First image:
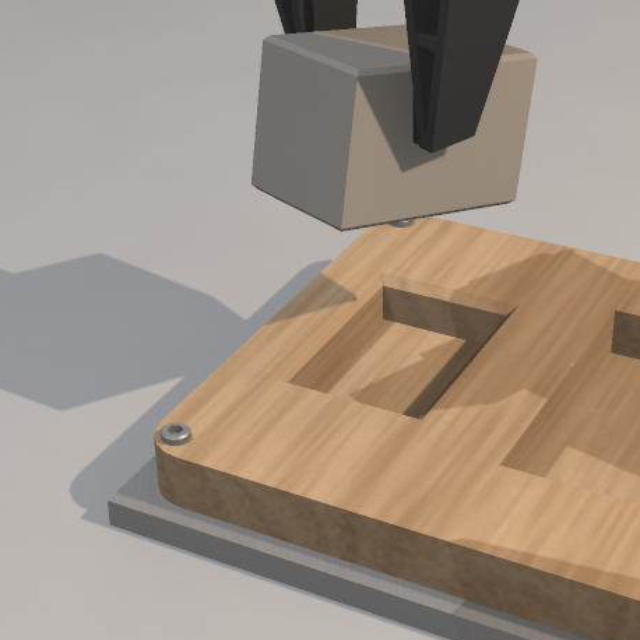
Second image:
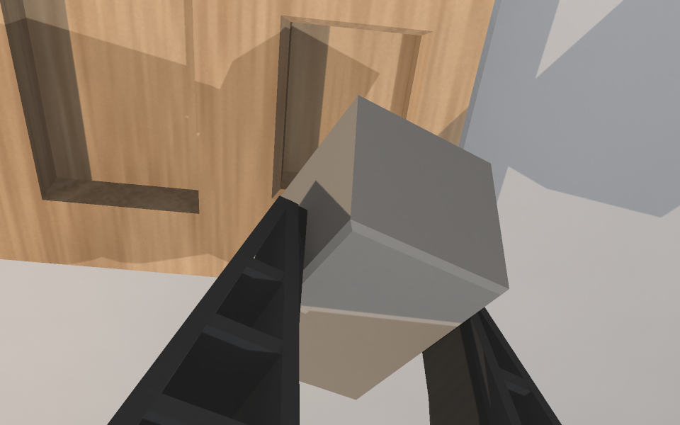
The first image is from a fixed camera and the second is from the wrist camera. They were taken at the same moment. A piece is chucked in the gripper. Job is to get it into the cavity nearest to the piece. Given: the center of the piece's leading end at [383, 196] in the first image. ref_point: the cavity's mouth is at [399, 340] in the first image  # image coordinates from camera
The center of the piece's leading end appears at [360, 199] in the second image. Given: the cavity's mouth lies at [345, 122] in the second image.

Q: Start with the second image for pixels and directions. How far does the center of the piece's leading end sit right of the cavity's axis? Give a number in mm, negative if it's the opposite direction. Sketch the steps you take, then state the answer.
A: Leading end at [360, 199], cavity at [345, 122]
Gap along the axis ≈ 32.7 mm
Pushed straight in, it lands at [359, 118]
Its miss has a component of 13.8 px right
Scale that way ≈ 4.23 px/mm
Offset = 13.8 / 4.23 = 3.3 mm
=> +3.3
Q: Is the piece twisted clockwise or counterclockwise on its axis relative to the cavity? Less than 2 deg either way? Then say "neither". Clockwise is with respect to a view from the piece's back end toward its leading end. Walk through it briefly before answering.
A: Across its leading end, its midline runs from [302, 173] to [415, 224]
Matched to the cavity, that would run from [294, 192] to [426, 206]
So it's rolled about 25° clockwise
=> clockwise
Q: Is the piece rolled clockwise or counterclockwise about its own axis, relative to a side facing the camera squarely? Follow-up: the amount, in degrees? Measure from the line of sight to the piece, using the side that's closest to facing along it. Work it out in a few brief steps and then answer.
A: Across its leading end, its midline runs from [302, 173] to [415, 224]
Square to the camera, that would run from [294, 196] to [427, 203]
So it's rolled about 30° clockwise
=> 30 deg clockwise
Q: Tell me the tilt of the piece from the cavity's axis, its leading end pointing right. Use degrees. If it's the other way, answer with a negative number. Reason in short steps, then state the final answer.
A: Leading end at [360, 199]
20 mm back along its center line: [356, 282]
If it were straight, that would be at [362, 268]
The difference has a component of 5.7 px left
At about 5.78 px/mm, that's 5.7 / 5.78 = 1.0 mm
Its back end leans asin(1.0 / 20) = 3° that way, so its leading end points right
=> +3
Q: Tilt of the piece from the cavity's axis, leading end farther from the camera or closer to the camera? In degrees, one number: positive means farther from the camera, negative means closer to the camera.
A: -10
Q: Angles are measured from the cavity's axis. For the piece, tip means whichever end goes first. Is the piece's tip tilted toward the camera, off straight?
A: Yes.
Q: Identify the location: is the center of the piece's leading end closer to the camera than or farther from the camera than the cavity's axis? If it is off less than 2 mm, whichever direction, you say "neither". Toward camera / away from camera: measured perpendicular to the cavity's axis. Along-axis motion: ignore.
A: neither
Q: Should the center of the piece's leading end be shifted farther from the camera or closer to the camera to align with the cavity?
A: farther
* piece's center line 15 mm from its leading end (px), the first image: [392, 121]
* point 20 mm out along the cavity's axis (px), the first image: [400, 254]
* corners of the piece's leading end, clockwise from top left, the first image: [257, 189], [420, 165], [507, 203], [341, 231]
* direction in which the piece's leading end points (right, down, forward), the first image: [-0.08, 0.90, 0.43]
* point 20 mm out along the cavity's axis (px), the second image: [344, 169]
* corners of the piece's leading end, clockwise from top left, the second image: [360, 97], [482, 160], [361, 276], [255, 233]
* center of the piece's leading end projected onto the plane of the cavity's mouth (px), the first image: [382, 340]
